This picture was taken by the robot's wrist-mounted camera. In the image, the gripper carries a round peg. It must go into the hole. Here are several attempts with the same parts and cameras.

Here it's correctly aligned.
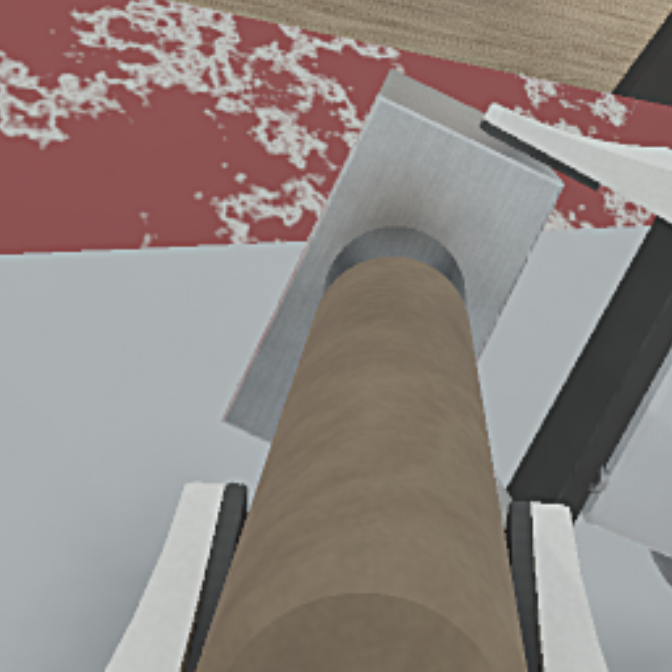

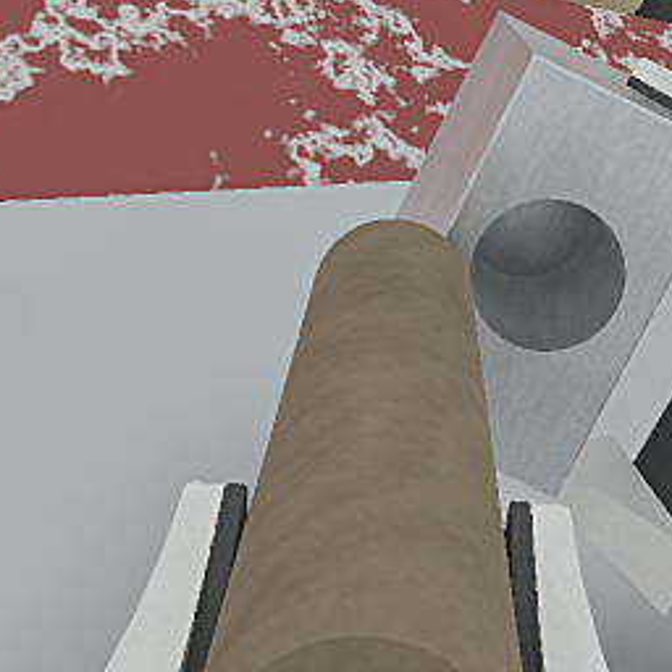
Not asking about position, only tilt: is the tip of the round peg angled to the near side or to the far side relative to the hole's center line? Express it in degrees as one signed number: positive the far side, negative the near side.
-1

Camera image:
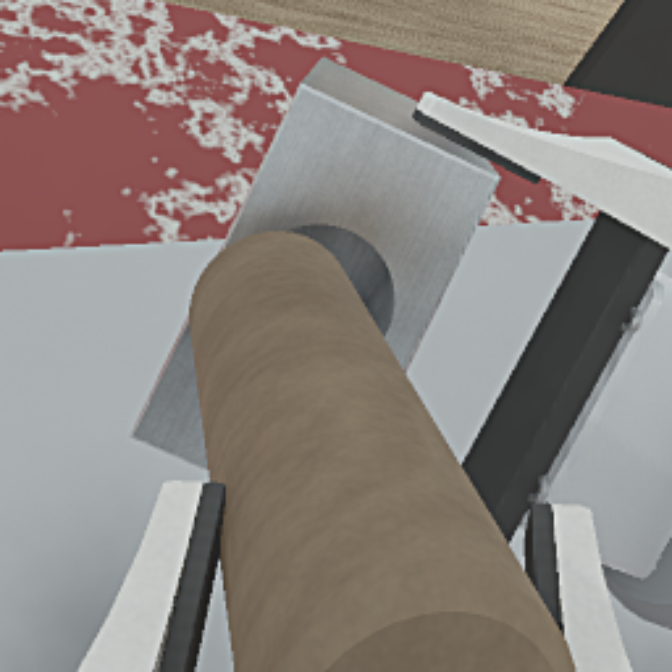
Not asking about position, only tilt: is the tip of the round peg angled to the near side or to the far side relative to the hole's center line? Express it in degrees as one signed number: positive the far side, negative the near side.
-1

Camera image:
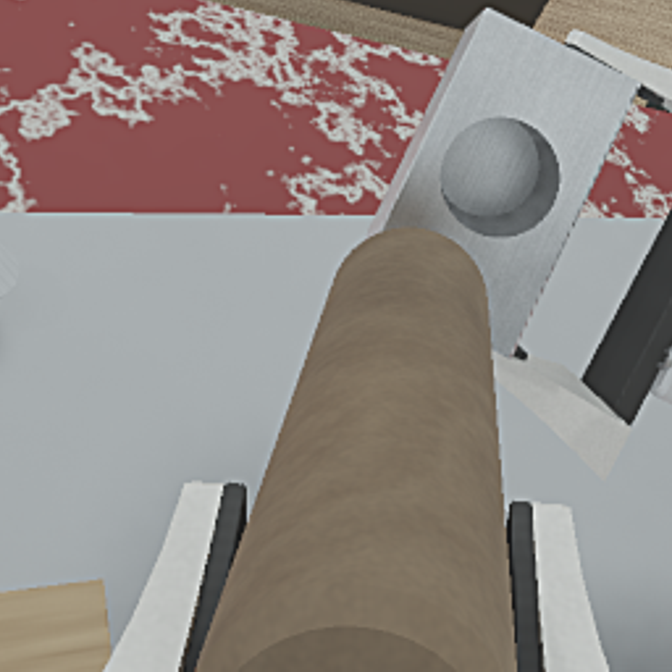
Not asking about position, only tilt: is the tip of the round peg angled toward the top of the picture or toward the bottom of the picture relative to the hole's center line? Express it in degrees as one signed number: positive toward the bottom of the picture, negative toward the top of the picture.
-8
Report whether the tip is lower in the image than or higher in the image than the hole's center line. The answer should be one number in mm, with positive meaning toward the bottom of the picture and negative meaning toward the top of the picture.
13.7

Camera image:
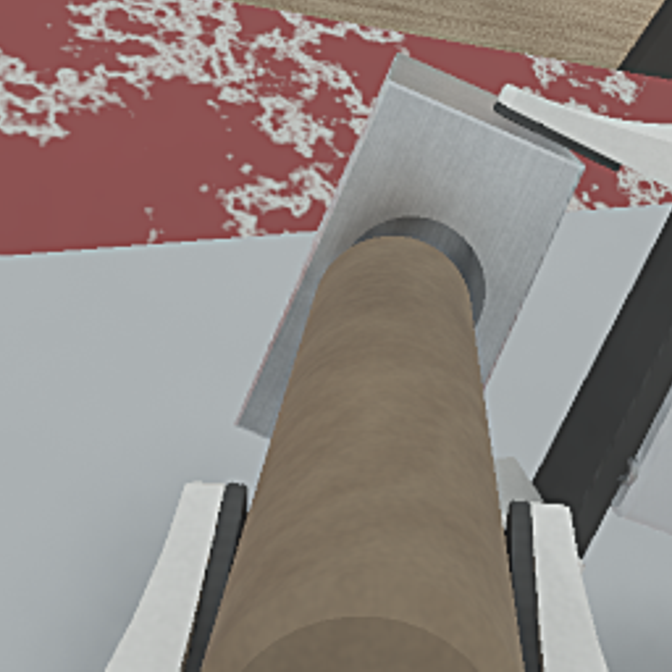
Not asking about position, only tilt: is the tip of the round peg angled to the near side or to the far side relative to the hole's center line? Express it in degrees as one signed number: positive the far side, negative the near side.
-2
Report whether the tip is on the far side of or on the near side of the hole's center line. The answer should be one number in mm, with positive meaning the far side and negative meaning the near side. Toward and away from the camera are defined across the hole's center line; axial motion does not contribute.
0.0

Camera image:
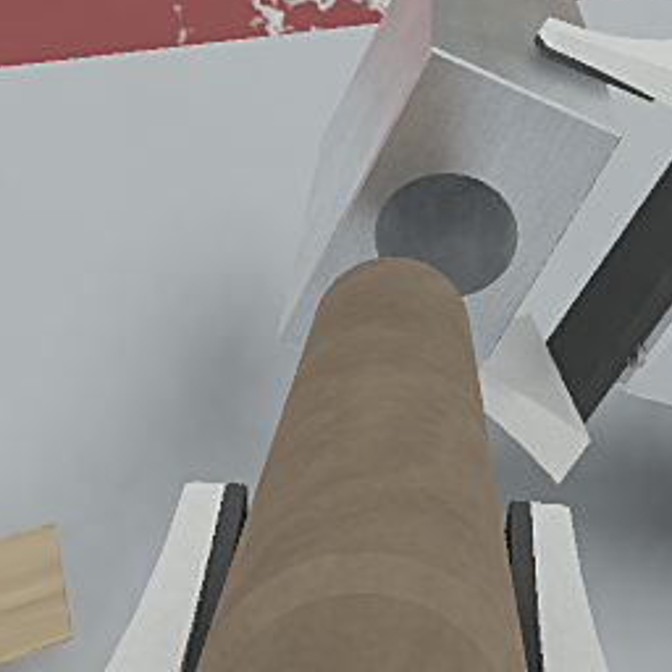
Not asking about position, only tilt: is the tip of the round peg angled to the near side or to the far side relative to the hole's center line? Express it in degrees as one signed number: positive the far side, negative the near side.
19
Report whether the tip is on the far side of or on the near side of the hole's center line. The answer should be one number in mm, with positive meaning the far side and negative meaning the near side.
3.9

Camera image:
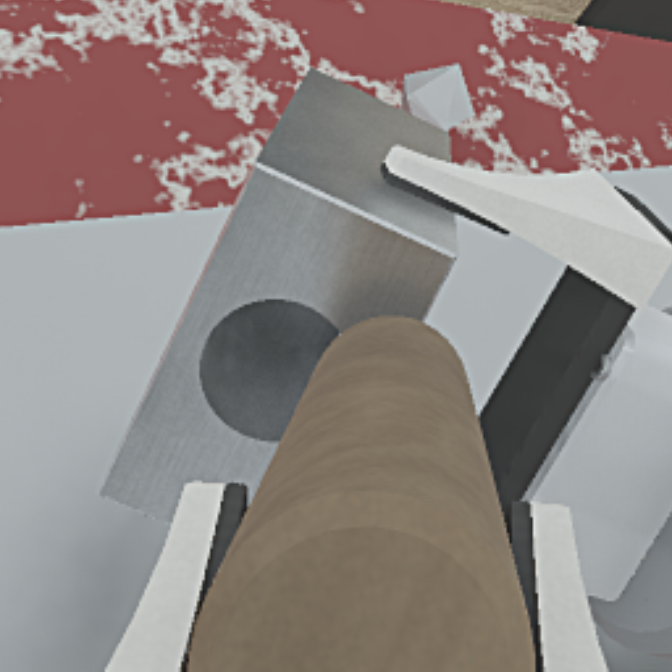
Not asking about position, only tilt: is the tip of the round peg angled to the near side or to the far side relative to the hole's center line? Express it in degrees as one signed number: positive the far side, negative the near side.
15
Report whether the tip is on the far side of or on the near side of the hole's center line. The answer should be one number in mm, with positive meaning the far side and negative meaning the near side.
-4.0

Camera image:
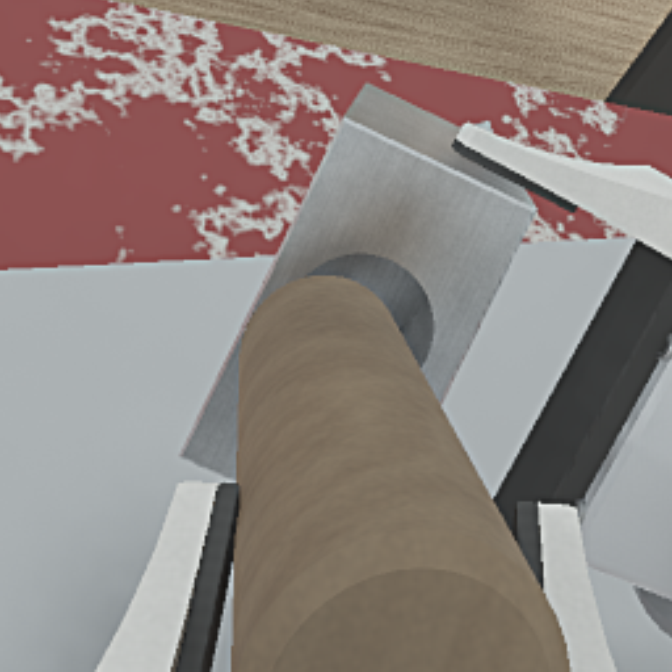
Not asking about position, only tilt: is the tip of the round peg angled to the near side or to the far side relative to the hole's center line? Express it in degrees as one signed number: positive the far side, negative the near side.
4
